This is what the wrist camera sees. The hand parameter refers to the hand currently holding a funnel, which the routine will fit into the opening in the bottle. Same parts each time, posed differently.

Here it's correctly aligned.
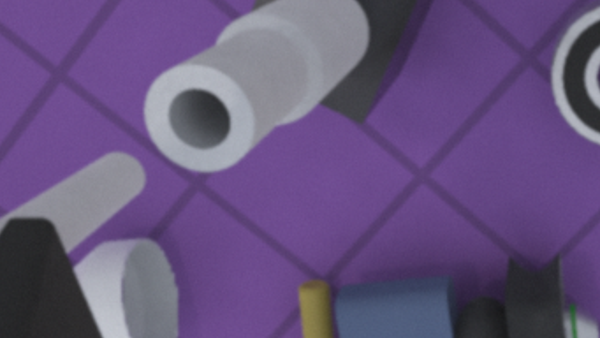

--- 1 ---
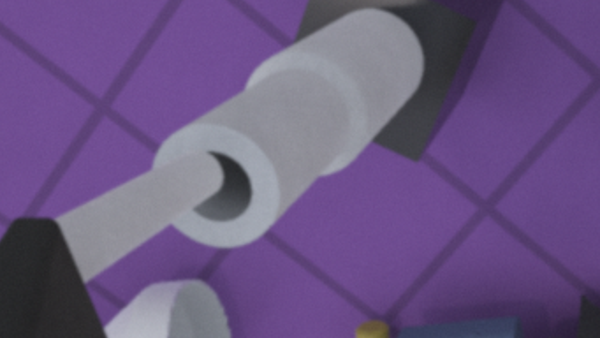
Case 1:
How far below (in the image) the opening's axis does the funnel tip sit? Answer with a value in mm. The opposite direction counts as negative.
-2.5
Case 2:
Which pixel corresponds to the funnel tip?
(200, 172)
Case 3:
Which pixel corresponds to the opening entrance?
(215, 187)
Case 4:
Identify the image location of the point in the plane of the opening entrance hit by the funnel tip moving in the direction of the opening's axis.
(210, 165)
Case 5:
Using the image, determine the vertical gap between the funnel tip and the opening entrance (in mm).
2.8 mm

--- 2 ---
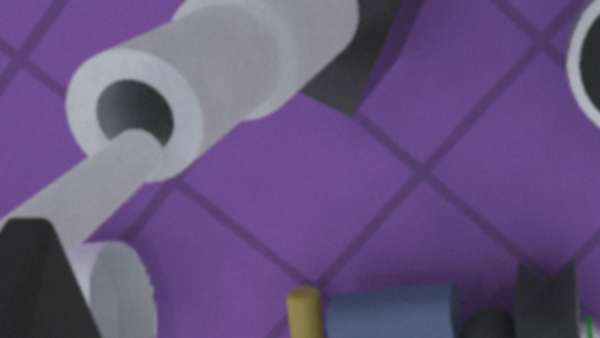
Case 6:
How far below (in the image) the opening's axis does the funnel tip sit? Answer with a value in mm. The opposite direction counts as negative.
+3.7
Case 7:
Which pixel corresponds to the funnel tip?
(139, 151)
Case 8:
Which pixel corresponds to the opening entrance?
(135, 117)
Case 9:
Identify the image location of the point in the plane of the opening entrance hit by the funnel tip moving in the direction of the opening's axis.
(141, 151)
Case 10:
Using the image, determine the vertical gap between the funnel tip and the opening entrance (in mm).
0.4 mm

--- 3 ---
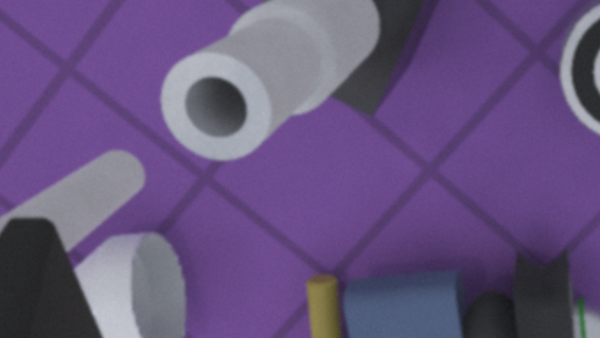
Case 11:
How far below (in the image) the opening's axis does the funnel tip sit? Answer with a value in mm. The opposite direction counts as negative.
+1.2
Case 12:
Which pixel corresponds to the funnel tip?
(120, 173)
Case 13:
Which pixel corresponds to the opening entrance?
(216, 107)
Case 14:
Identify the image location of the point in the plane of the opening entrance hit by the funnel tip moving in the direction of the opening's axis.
(201, 116)
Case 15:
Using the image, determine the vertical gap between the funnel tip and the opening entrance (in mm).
27.2 mm

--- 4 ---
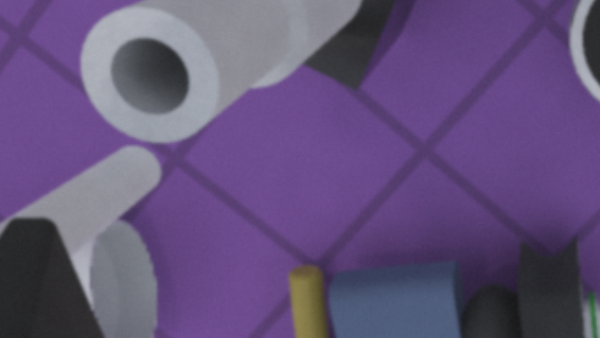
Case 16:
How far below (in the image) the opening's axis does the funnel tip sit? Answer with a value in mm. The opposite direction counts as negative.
+9.8
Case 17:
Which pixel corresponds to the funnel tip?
(137, 168)
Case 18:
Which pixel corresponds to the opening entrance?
(150, 76)
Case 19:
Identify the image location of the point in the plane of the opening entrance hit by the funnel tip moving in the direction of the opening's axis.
(142, 164)
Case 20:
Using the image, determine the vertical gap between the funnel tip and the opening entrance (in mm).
1.7 mm

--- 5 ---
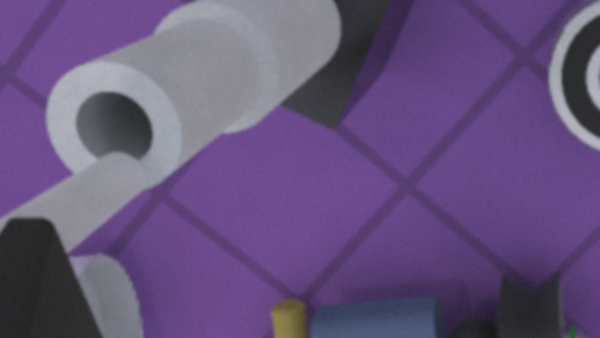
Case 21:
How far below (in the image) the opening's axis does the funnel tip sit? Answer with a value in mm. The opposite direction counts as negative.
+4.9
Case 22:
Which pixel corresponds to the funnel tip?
(121, 175)
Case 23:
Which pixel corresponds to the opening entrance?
(114, 129)
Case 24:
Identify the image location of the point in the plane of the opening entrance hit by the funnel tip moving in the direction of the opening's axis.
(126, 171)
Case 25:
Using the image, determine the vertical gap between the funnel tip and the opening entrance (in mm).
1.4 mm

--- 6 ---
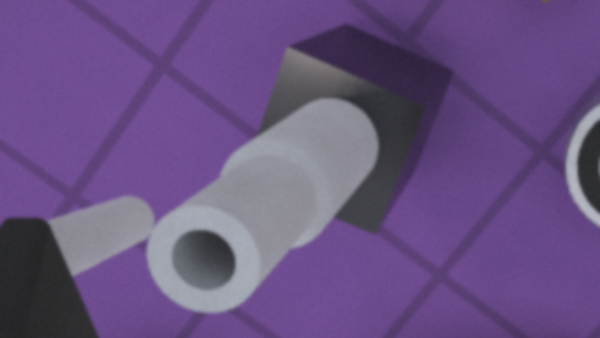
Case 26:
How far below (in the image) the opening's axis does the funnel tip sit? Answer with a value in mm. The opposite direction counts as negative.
-9.8
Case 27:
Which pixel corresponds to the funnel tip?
(131, 219)
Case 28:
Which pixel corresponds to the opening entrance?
(203, 260)
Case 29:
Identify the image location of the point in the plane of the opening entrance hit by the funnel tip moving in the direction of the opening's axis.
(181, 186)
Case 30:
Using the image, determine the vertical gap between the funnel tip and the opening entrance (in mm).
15.8 mm

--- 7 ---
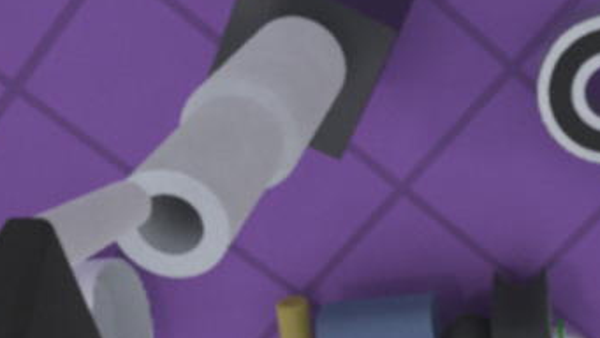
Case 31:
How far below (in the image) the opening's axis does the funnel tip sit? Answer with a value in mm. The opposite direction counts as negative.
-7.4
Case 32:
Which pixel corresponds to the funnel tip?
(127, 203)
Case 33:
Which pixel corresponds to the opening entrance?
(169, 225)
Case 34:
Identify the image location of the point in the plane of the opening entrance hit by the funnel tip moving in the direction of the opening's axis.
(160, 168)
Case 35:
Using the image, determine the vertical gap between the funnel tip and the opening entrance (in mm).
11.3 mm
